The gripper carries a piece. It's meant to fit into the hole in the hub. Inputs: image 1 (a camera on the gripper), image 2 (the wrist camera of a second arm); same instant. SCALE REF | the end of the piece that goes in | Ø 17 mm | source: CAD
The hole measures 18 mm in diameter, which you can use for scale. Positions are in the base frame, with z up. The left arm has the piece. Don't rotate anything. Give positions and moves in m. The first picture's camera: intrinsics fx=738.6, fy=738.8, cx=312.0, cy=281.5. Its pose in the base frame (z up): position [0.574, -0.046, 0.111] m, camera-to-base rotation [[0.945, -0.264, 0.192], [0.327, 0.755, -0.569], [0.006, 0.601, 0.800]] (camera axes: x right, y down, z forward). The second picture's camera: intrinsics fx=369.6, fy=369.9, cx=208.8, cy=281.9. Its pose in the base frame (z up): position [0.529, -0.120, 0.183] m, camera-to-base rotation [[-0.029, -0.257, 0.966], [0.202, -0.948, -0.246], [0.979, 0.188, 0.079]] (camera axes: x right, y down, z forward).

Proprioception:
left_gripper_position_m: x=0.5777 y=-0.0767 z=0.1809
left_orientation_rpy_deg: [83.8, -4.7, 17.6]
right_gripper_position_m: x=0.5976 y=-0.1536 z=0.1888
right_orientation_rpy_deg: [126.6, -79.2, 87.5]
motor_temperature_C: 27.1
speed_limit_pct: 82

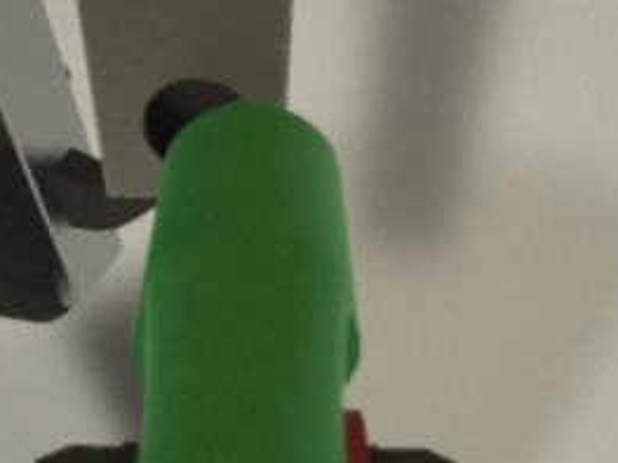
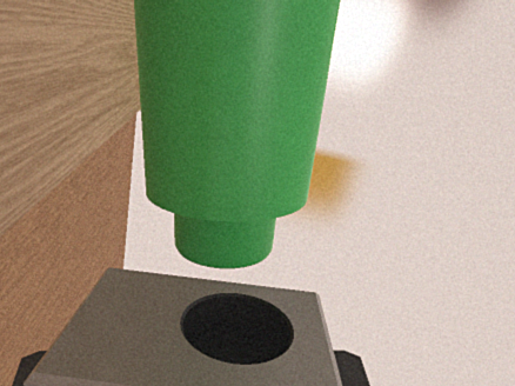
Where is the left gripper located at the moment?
x=0.5777 y=-0.0767 z=0.1809

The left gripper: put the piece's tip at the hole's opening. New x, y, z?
x=0.5713 y=-0.0881 z=0.1853

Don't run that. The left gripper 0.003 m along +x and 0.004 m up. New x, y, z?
x=0.5807 y=-0.0767 z=0.1849
